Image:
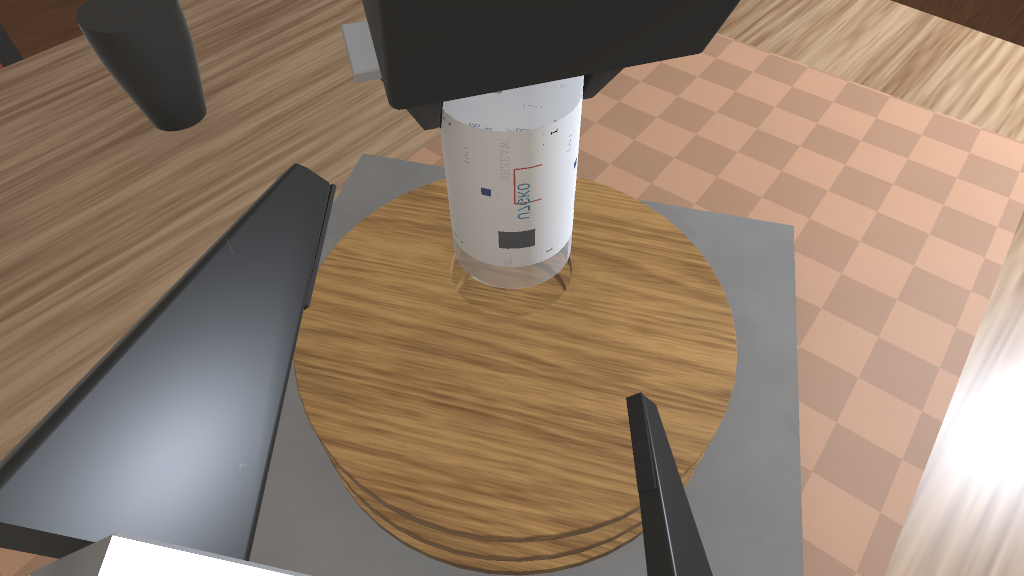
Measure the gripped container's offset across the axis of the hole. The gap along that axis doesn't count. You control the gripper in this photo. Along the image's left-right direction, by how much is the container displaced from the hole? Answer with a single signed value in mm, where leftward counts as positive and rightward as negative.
-0.8 mm
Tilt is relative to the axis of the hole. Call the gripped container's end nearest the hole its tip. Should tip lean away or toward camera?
away
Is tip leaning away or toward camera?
toward
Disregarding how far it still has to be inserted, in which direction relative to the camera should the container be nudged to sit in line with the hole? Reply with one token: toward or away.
toward
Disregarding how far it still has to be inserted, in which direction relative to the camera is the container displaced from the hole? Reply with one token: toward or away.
away
